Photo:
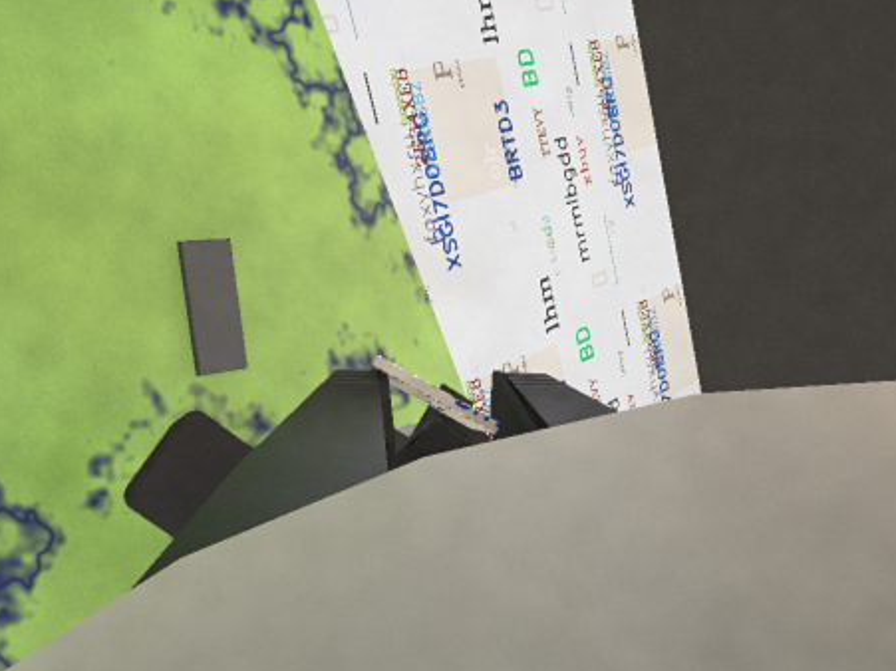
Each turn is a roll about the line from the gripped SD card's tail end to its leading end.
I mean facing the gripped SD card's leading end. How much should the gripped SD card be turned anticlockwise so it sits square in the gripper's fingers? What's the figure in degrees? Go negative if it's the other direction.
-28
